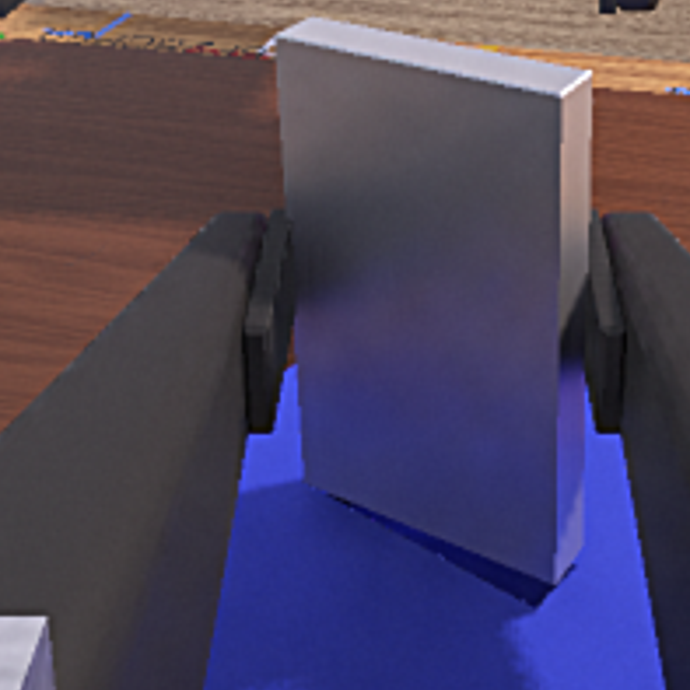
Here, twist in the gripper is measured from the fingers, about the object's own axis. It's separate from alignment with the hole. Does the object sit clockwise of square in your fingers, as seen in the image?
Yes

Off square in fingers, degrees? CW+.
+31°

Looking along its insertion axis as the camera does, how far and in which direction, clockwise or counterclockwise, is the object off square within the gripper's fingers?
It's 31° clockwise off square in the fingers.

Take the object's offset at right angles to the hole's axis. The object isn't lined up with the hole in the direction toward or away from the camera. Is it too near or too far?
Too near

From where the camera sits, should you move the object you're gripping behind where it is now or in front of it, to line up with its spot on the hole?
Behind

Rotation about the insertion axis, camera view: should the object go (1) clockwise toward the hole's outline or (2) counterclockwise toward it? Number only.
1
